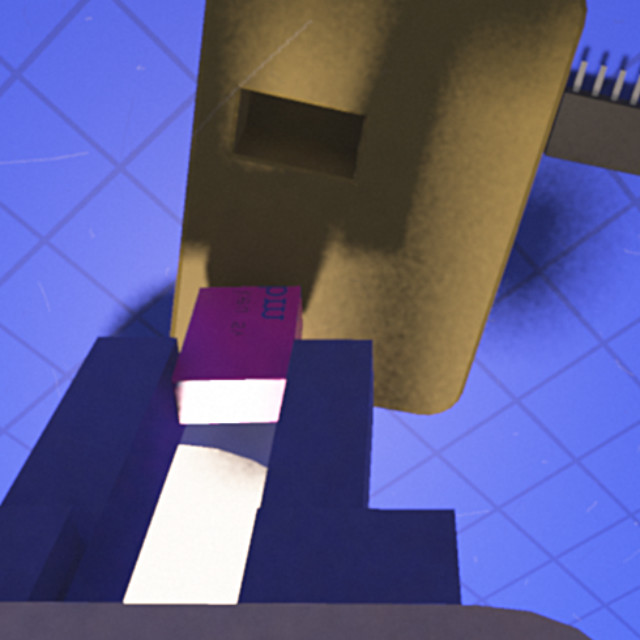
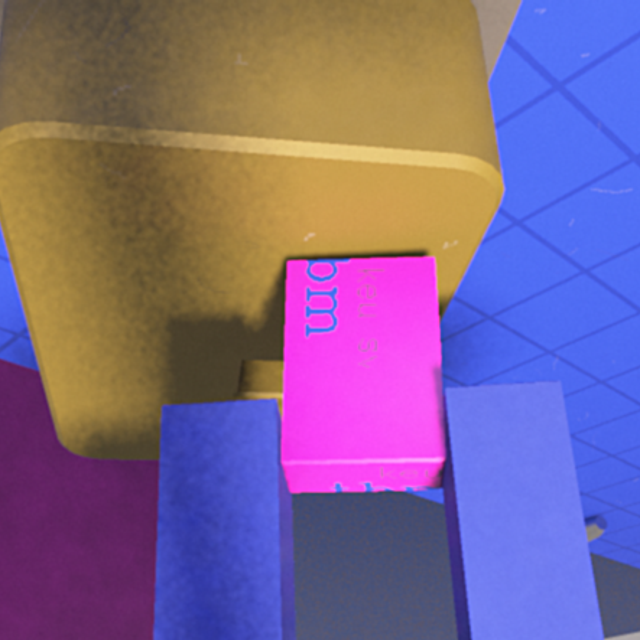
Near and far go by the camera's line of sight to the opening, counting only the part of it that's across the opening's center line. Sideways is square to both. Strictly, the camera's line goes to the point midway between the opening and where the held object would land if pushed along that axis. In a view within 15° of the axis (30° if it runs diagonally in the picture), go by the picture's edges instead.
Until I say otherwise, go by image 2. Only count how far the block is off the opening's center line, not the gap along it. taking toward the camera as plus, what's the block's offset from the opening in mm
+33.5 mm
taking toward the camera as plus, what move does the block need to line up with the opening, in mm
-33.5 mm
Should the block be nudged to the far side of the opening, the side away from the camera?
Yes
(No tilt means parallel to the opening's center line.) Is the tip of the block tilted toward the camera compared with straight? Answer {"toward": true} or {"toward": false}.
{"toward": false}
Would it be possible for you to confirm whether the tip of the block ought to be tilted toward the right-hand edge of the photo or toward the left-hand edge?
It ought to be tilted toward the left-hand edge.
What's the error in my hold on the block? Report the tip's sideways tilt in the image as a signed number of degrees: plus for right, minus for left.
3°
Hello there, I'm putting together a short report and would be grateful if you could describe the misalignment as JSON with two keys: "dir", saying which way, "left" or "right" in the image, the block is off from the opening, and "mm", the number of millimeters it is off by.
{"dir": "right", "mm": 9.2}
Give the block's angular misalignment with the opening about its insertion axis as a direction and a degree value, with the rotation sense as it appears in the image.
anticlockwise 12 deg
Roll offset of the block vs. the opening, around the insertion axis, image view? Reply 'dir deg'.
ccw 12
